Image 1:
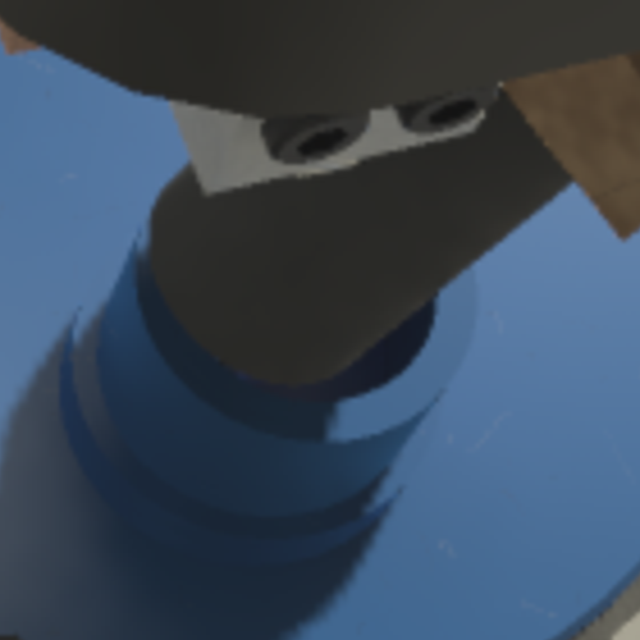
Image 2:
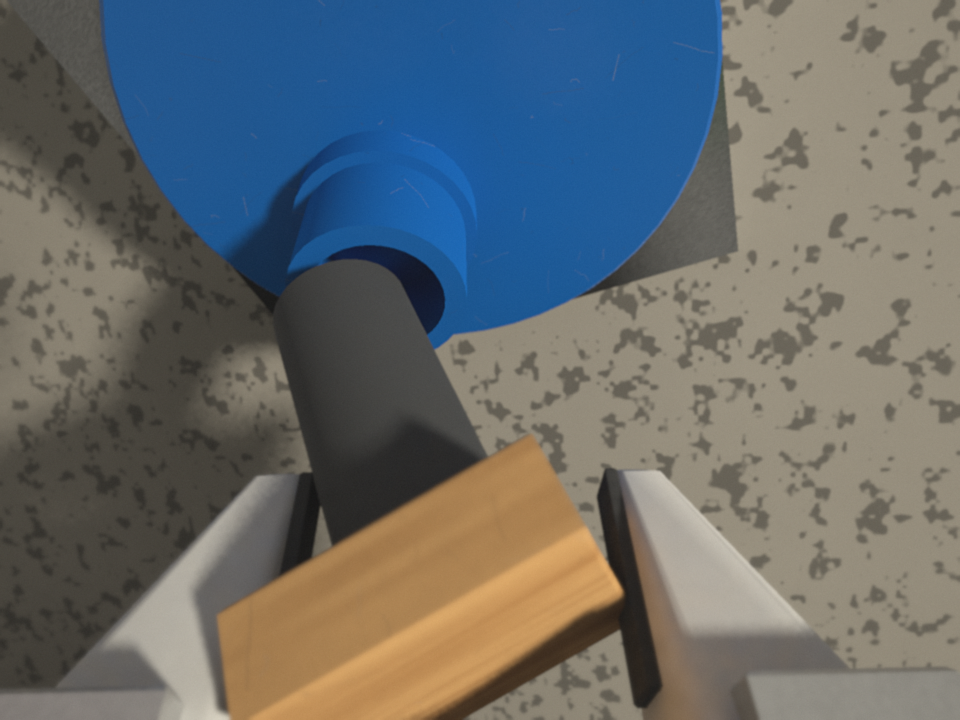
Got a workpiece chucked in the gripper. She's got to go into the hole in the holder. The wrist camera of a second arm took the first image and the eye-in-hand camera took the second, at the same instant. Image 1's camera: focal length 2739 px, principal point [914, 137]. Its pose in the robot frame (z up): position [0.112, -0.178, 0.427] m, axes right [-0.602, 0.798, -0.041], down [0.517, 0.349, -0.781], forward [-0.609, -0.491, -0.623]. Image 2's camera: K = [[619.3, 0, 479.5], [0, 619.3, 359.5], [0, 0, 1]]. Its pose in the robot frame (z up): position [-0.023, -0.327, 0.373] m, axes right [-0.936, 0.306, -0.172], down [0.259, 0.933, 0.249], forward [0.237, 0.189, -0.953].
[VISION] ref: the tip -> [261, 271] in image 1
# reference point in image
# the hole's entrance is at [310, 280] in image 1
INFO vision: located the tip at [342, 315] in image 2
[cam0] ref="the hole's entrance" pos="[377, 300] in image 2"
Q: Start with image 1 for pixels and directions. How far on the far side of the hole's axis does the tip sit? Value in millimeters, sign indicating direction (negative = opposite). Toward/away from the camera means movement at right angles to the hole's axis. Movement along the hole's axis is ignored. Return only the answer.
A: -3
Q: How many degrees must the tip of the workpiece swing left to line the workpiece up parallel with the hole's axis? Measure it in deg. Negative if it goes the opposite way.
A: -14
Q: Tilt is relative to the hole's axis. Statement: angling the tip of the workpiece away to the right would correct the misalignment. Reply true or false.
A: true
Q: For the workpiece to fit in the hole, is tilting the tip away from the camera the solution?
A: Yes
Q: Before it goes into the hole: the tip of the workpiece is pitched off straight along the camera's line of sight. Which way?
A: Toward the lens
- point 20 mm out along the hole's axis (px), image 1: [373, 171]
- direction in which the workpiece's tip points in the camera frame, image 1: [-0.67, 0.50, 0.55]
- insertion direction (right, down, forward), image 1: [-0.41, 0.45, 0.79]
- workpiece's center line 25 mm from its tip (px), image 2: [390, 441]
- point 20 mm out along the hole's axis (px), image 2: [364, 400]
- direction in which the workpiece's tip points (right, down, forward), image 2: [-0.38, -0.68, 0.63]
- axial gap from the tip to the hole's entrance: 4 mm
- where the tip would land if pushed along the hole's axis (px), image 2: [345, 298]
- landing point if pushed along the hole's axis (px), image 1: [251, 290]
